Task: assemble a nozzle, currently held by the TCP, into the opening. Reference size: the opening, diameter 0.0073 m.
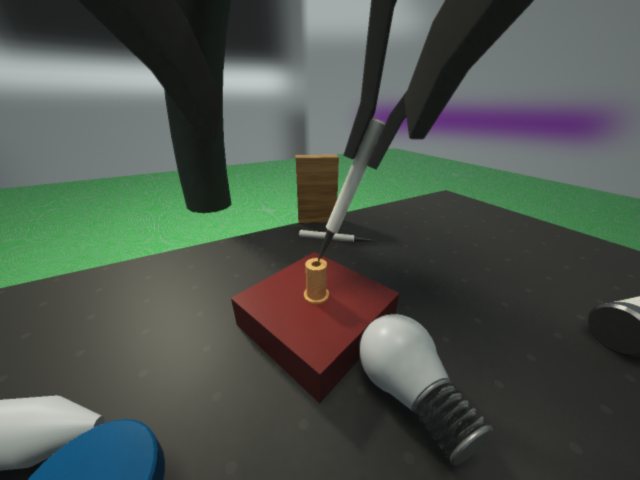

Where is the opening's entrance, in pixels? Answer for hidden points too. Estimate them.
[316, 263]

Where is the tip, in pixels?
[318, 261]

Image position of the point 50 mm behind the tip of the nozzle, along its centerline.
[345, 198]

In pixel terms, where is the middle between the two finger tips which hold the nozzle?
[361, 161]

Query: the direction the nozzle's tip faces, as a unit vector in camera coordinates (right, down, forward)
[-0.35, 0.84, 0.41]

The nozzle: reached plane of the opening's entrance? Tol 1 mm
yes

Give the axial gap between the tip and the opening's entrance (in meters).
0.0004 m

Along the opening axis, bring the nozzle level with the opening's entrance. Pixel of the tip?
[318, 261]

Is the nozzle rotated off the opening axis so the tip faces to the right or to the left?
left

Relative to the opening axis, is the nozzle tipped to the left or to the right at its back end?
right

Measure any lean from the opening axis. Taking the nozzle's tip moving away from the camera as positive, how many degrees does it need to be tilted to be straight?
3°

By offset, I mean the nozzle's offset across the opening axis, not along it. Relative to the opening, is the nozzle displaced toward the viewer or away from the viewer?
Away from the viewer

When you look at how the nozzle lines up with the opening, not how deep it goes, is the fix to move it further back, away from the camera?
No
